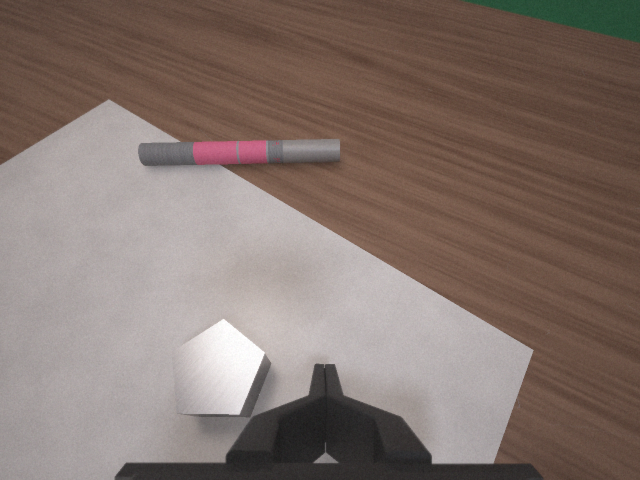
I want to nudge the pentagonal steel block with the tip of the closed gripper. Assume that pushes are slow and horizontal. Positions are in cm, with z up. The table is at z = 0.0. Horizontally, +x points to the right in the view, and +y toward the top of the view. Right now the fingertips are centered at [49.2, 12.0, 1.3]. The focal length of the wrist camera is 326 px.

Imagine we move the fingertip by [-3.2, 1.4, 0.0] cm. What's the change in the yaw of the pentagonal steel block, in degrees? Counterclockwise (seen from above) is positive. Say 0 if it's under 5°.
13
